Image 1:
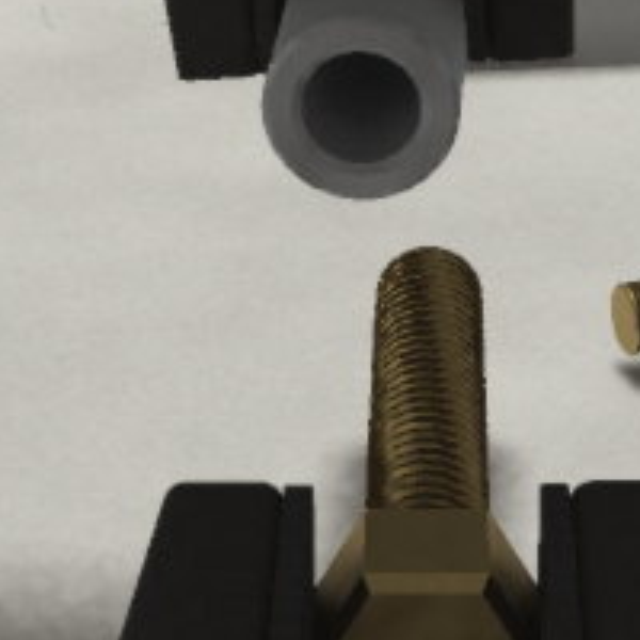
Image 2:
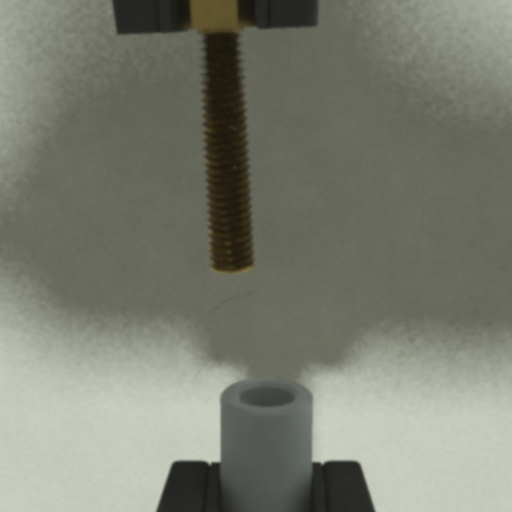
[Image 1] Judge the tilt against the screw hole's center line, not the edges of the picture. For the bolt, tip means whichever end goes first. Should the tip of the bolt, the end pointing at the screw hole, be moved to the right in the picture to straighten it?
Yes

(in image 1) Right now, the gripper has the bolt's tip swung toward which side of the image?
Left

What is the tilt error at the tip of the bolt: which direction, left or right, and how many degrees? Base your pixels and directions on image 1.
Left, 2.6°

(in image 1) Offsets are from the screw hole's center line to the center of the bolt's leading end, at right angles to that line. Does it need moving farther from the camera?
No.

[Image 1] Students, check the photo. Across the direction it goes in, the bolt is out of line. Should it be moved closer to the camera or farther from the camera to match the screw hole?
Closer

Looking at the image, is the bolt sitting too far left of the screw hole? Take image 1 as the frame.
No

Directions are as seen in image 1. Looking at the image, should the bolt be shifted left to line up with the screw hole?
Yes

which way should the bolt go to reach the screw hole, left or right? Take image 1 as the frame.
left
